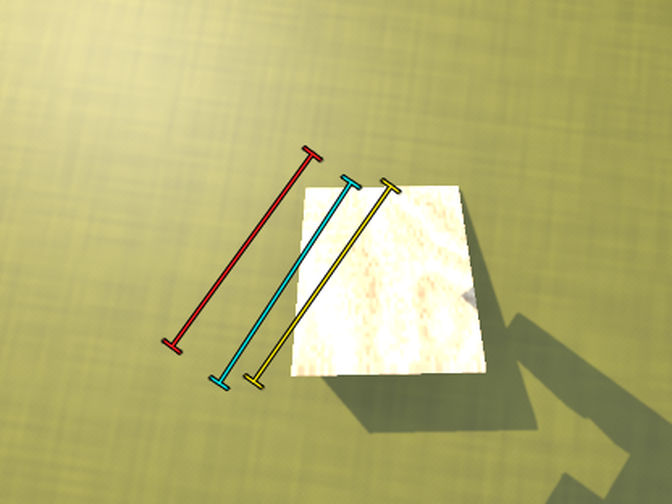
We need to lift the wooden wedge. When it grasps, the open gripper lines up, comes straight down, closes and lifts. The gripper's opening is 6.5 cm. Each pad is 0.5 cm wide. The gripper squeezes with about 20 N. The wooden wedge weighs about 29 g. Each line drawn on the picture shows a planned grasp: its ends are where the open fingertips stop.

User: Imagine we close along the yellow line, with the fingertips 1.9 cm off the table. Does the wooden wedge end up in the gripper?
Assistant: No
